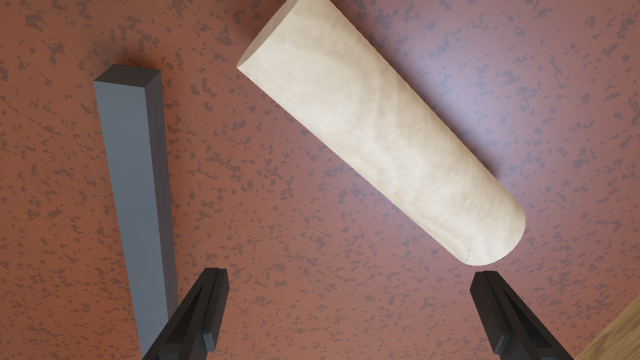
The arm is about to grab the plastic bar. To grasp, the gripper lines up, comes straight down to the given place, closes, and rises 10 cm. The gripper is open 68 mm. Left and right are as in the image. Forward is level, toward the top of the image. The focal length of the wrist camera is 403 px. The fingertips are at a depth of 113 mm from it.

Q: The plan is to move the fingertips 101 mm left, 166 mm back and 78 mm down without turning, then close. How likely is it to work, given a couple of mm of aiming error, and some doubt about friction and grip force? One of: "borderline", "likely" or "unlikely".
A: borderline
